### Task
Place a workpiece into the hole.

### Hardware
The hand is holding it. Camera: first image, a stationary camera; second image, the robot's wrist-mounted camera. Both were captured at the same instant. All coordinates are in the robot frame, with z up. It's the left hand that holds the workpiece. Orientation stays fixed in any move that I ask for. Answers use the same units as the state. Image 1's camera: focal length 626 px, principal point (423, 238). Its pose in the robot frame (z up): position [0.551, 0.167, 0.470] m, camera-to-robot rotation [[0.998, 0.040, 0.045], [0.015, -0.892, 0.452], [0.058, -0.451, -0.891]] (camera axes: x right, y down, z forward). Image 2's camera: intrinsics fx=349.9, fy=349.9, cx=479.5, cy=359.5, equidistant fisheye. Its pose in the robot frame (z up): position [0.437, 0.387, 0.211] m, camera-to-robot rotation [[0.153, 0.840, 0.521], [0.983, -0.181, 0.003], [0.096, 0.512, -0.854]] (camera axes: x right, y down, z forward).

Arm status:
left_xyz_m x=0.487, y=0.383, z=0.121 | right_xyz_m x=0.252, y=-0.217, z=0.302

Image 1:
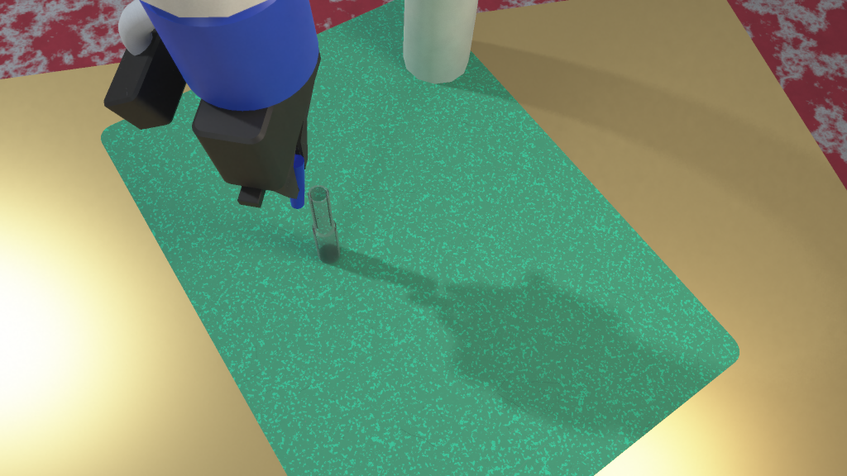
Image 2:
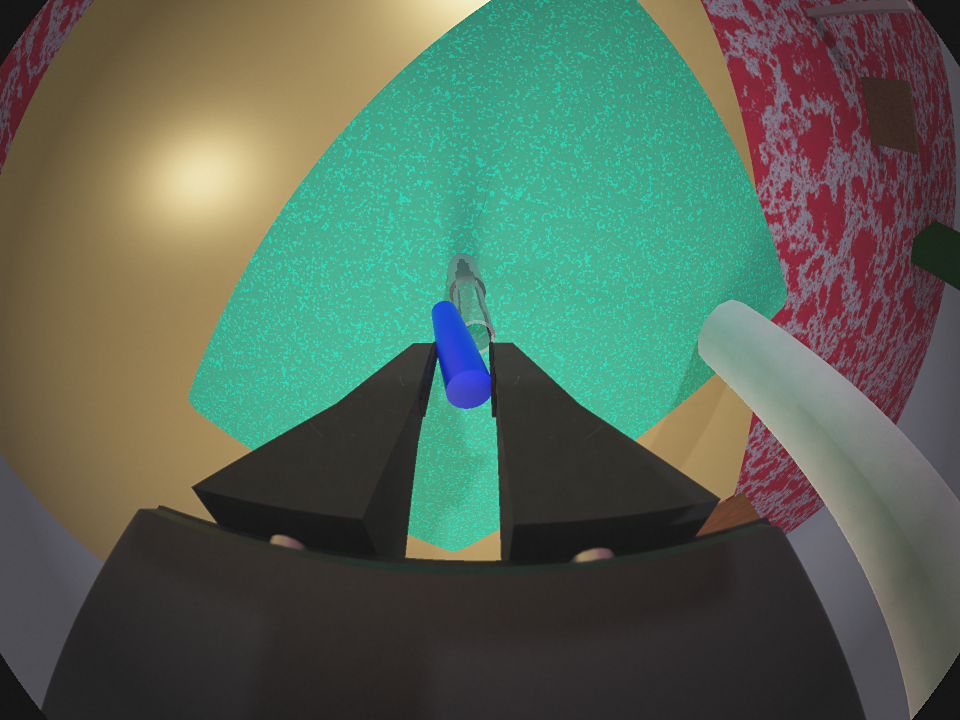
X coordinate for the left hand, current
0.487 m

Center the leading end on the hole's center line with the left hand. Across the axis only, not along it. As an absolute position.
x=0.500, y=0.392, z=0.121
